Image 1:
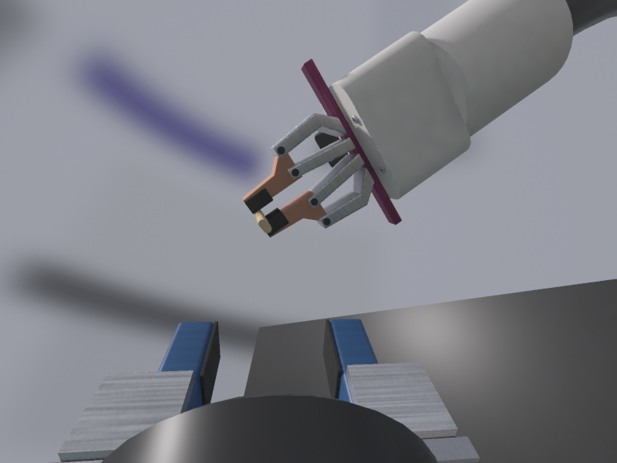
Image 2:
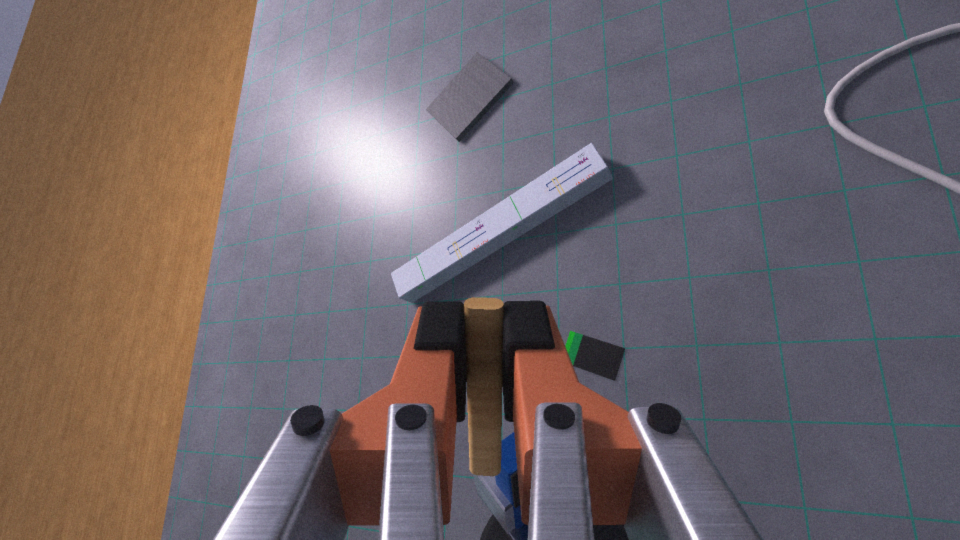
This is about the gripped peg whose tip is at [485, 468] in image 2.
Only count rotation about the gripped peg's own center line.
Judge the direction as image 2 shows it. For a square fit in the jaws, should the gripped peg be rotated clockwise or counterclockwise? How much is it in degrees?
Counterclockwise, 5°
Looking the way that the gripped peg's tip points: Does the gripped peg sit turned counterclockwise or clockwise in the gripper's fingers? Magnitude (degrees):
Clockwise, 5°
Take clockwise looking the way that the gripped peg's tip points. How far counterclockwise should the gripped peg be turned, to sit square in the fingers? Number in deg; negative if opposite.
5
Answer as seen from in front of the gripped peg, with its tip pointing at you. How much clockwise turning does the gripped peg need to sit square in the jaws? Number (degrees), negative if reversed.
5
